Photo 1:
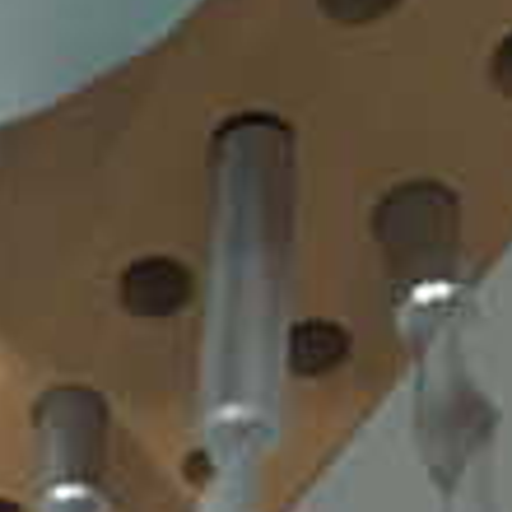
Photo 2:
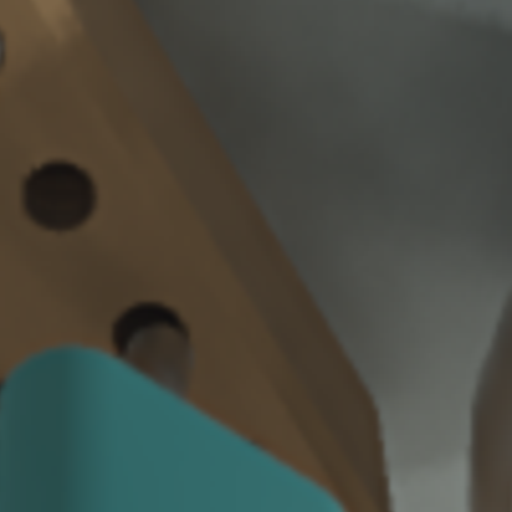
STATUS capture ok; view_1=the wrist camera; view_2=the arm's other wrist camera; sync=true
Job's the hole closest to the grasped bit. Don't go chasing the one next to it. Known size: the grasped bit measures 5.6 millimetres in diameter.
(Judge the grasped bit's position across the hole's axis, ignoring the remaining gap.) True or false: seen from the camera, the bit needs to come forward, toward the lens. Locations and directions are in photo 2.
True
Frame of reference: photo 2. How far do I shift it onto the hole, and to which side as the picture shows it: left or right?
1.0 mm to the left
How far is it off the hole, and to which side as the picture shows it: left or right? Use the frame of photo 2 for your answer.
1.0 mm to the right
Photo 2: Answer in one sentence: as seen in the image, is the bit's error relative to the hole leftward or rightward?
Its error is rightward.
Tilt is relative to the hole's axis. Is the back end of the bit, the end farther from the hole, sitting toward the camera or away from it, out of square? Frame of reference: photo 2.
Toward the camera
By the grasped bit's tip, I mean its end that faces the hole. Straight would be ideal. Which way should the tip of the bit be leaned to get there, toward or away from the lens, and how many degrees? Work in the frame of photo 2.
Toward the lens, 8°
